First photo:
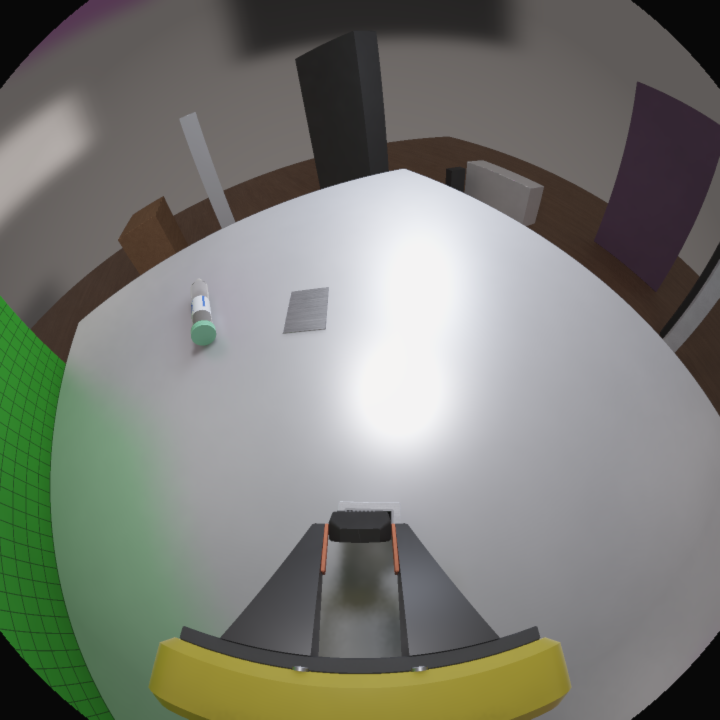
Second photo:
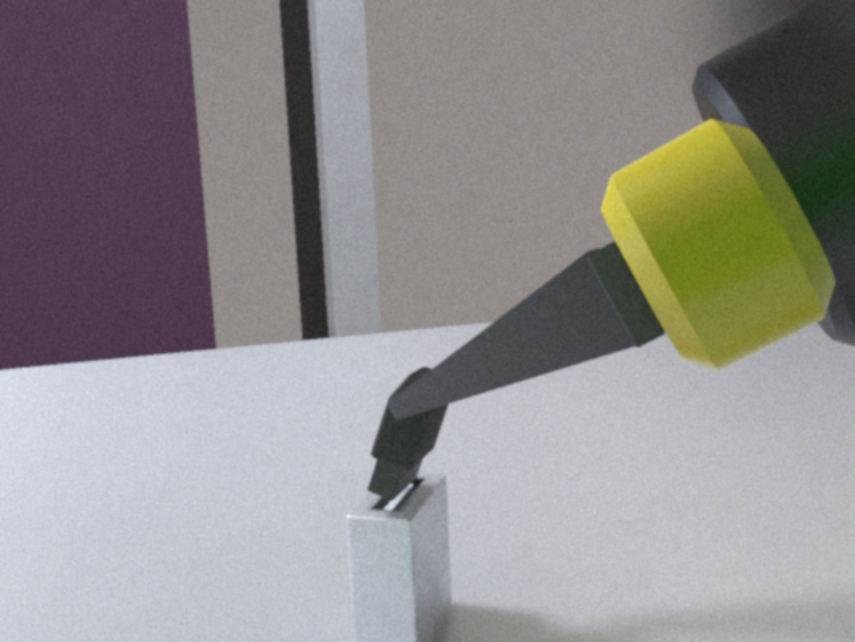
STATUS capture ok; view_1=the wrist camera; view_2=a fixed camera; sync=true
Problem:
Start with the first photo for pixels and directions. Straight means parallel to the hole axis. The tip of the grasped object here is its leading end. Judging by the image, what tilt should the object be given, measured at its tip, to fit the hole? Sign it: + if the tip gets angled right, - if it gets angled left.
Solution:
6°
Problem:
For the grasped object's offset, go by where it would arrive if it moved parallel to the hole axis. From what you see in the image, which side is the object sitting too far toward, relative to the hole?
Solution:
The left
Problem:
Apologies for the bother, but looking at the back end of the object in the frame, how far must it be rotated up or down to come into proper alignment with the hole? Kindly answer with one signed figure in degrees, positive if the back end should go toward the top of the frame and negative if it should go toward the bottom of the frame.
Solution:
+19°
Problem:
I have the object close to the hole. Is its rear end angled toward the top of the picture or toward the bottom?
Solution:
Bottom
